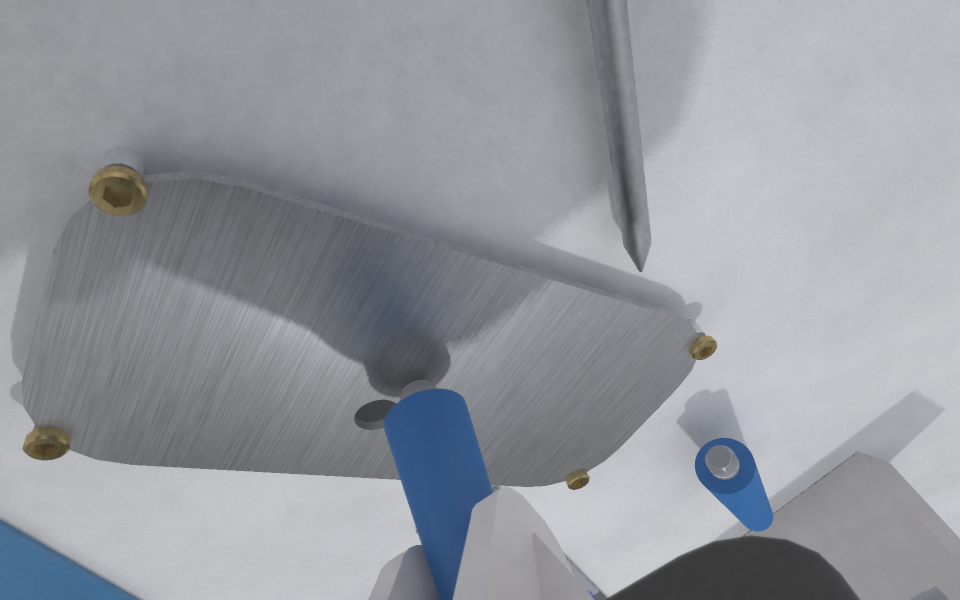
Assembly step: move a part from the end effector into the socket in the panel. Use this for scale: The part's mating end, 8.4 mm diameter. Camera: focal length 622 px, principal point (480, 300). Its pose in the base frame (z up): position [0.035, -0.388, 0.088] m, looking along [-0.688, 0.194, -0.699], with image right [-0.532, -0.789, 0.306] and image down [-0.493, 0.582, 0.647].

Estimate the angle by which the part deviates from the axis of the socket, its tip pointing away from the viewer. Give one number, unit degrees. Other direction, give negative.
0

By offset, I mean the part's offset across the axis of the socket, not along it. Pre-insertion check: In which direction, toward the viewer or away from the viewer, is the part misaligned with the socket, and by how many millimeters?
Toward the viewer, 6.0 mm

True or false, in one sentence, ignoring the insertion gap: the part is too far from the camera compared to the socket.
False, it is not too far from the camera.

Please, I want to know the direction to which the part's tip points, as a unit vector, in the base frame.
[0.00, 0.00, -1.00]

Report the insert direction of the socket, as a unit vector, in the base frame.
[0.00, 0.00, -1.00]

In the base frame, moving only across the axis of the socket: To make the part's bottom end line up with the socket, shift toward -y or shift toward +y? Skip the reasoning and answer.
+y
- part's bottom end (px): (417, 391)
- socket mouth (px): (377, 415)
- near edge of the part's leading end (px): (415, 381)
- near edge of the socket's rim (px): (372, 401)
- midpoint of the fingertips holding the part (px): (478, 543)
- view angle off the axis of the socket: 52 degrees
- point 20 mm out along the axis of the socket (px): (397, 499)
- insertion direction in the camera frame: [-0.31, -0.65, 0.70]
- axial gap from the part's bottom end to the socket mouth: 0.0018 m
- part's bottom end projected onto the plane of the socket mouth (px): (415, 384)
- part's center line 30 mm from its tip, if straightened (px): (459, 525)
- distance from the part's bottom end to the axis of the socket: 0.0109 m
